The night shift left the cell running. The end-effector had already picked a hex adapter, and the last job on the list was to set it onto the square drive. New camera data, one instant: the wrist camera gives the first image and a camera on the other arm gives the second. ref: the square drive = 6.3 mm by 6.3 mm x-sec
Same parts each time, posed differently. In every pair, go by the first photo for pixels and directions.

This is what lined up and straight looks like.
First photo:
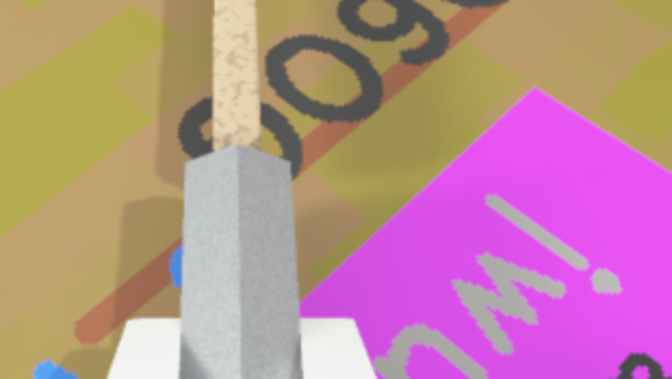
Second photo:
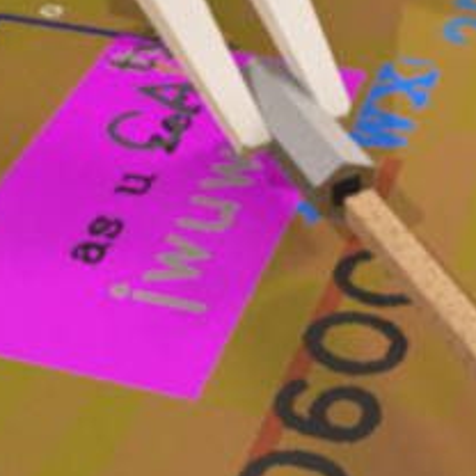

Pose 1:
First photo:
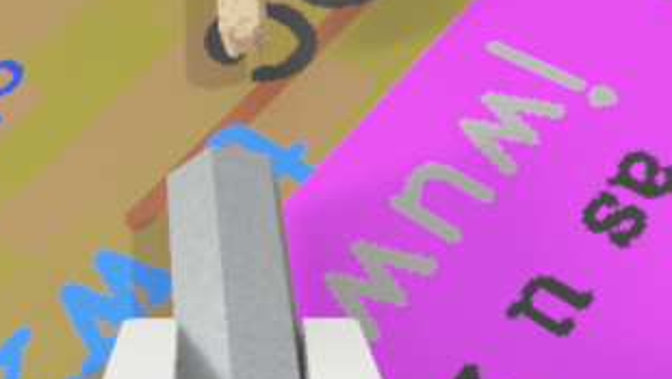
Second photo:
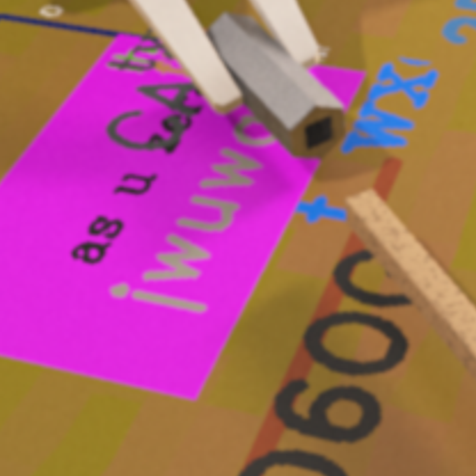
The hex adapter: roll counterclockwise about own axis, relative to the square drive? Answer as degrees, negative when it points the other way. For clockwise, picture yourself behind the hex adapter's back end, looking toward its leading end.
-2
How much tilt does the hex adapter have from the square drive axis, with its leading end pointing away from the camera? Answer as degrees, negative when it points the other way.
0

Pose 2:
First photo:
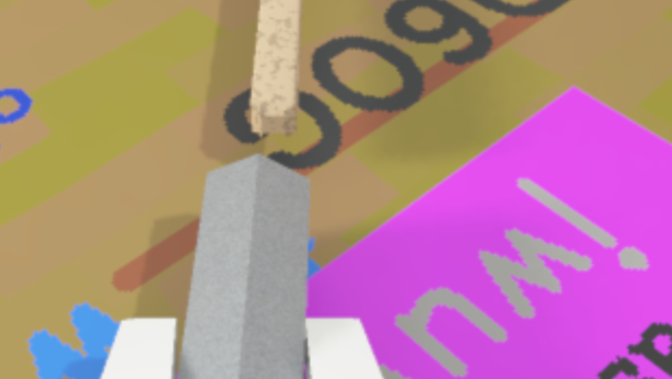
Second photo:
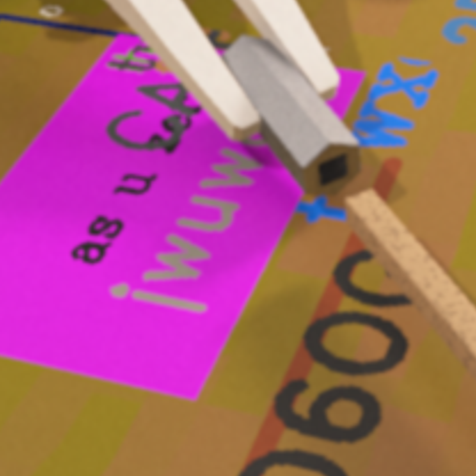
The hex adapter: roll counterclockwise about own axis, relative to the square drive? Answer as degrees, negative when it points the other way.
-3
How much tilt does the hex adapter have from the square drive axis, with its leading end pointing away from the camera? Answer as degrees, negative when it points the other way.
2

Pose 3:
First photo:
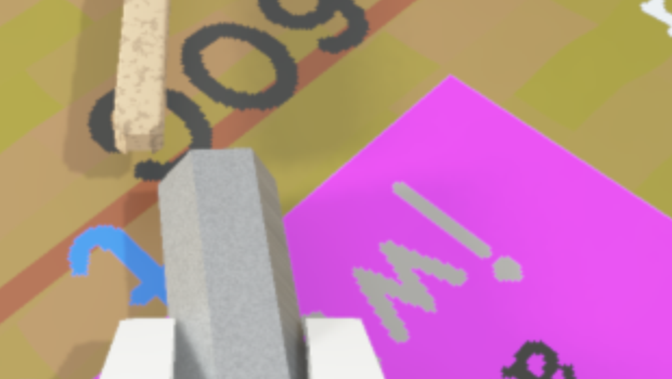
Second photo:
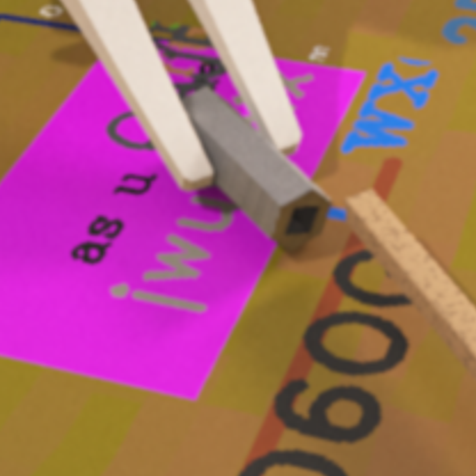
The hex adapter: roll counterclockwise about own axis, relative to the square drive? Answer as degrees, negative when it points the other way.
24
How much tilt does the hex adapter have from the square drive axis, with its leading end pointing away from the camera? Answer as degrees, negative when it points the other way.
1

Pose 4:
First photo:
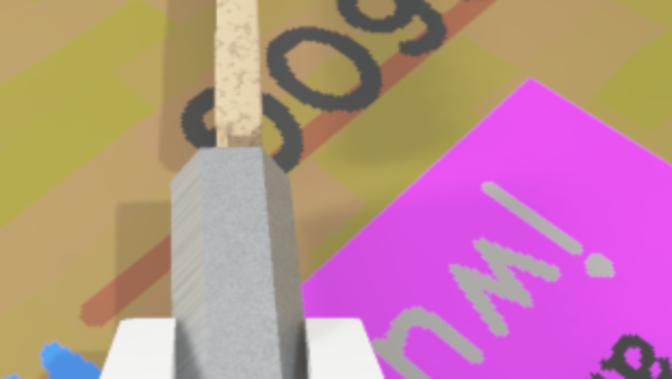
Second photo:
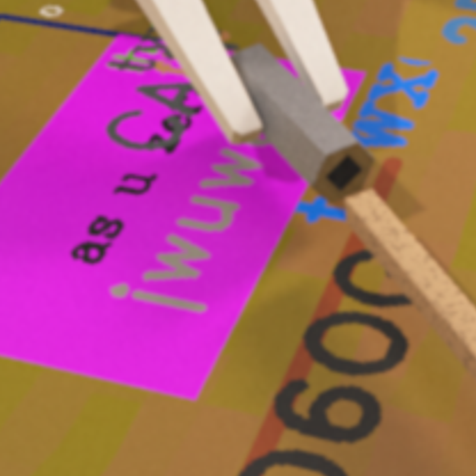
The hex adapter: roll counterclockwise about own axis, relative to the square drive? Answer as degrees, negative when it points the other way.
-31
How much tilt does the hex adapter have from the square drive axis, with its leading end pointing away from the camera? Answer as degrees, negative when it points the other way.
-1
